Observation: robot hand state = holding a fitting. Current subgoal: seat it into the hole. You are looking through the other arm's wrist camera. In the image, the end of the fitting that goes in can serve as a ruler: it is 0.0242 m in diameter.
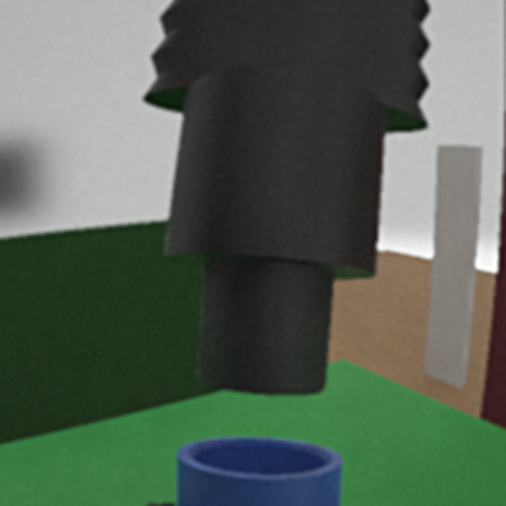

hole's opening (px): [260, 454]
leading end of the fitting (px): [261, 385]
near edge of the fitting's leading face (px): [260, 395]
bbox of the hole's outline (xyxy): [192, 439, 327, 473]
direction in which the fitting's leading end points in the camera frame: [-0.08, 1.00, -0.04]
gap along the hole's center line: 12.7 mm
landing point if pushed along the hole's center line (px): [258, 451]
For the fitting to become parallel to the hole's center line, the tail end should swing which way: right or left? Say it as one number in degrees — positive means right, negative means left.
-1
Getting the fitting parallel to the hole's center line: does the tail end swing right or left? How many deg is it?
left, 1°
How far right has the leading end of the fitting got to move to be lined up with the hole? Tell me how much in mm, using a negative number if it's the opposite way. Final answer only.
+0.3
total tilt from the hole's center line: 1°
